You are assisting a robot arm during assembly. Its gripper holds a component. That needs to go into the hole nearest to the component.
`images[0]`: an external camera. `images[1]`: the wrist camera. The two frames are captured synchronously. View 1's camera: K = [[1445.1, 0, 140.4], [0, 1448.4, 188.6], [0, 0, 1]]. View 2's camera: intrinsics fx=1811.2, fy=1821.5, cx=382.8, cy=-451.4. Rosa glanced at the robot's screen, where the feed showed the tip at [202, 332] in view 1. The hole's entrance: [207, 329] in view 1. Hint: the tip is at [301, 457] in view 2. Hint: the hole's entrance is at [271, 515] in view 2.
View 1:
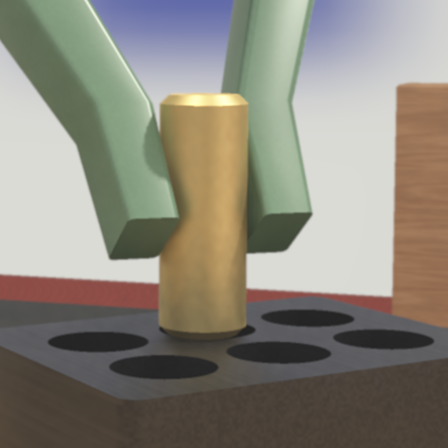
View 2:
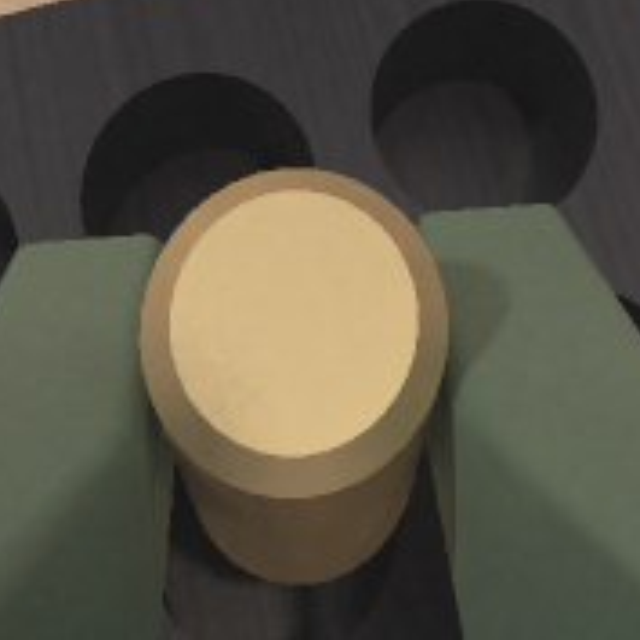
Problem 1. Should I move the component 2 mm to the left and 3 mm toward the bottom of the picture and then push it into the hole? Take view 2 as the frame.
Yes. It's already straight, so go ahead.
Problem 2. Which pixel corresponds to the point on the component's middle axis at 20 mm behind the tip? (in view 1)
[203, 217]
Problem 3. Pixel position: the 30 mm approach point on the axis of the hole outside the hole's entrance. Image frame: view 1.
[208, 158]
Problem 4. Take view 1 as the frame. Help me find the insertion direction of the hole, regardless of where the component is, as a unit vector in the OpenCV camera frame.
[0.00, 0.99, 0.10]
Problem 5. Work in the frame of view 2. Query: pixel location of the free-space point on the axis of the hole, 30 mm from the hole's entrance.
[258, 436]
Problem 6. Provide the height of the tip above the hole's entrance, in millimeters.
0
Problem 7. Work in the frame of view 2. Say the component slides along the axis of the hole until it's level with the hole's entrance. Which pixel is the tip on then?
[301, 457]
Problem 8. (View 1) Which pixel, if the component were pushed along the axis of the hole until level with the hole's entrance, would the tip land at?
[202, 333]
